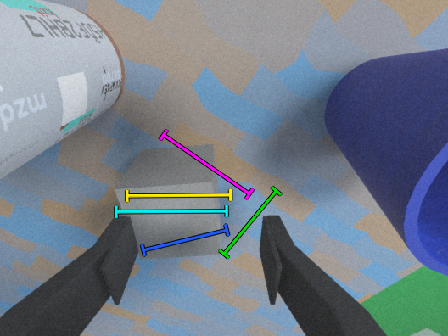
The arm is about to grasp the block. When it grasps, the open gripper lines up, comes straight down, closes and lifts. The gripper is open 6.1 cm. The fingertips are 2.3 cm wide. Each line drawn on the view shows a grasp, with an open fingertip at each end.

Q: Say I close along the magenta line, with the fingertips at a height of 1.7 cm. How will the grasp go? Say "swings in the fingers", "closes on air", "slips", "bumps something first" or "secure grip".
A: slips
